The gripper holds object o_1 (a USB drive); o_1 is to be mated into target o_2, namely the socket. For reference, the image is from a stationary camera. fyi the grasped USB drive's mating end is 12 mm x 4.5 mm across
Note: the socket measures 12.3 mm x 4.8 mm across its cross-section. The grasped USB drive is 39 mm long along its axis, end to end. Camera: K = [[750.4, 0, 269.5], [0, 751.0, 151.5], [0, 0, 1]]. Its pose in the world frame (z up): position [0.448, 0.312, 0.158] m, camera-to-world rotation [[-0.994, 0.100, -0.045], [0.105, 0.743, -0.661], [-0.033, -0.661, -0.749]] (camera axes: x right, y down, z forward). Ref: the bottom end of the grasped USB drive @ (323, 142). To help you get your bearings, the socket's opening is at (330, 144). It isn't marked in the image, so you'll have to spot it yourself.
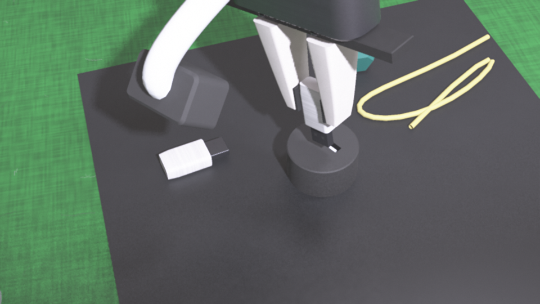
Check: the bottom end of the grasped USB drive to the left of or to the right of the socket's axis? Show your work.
Bottom at (323, 142), socket at (330, 144)
Gap along the axis ≈ 7.6 mm
Pushed straight in, it lands at (322, 151)
Its miss has a component of 7.6 px left
Scale that way ≈ 1.79 px/mm
Offset = 7.6 / 1.79 = 4.2 mm
So: left

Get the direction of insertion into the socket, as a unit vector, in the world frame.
[0.00, 0.00, -1.00]

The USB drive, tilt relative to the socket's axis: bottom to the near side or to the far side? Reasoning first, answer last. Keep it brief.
Bottom at (323, 142)
30 mm back along its center line: (316, 98)
If it were straight, that would be at (324, 103)
The difference has a component of 5.4 px to the far side
At about 1.35 px/mm, that's 5.4 / 1.35 = 4.0 mm
Its rear end leans asin(4.0 / 30) = 8° that way, so its bottom points to the near side
So: near side

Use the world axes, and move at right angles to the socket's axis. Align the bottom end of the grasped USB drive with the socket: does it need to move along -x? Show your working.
Move right ≈ 4.3 mm, along [-0.98, 0.18, 0.00]
Move to the far side ≈ 5.1 mm, along [-0.18, -0.98, 0.00]
x: 4.3 × -0.98 + 5.1 × -0.18 = -5.1 mm
So: yes

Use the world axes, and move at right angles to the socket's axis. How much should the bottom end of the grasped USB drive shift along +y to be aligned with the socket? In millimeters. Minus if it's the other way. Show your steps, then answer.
Move right ≈ 4.3 mm, along [-0.98, 0.18, 0.00]
Move to the far side ≈ 5.1 mm, along [-0.18, -0.98, 0.00]
y: 4.3 × 0.18 + 5.1 × -0.98 = -4.2 mm
So: -4.2

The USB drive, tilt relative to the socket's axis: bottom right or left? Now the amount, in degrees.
right, 8 degrees

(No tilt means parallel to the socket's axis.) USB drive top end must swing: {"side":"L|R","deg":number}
{"side":"R","deg":8}

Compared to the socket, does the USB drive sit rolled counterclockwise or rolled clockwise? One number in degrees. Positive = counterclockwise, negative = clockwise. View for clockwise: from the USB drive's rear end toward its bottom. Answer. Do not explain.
4

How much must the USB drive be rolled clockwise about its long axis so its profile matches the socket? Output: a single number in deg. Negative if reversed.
4

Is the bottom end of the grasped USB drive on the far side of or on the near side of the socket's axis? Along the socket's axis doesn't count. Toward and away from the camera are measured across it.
near side

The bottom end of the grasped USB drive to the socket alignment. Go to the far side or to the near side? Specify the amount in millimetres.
far side, 5.1 mm

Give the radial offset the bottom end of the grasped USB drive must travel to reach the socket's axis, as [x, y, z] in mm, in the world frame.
[-5.1, -4.2, 0.0]

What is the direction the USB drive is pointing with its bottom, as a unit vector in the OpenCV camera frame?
[0.16, 0.76, 0.64]

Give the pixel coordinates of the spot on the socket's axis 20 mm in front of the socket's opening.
(331, 120)

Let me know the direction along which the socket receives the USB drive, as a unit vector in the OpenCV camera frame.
[0.03, 0.66, 0.75]
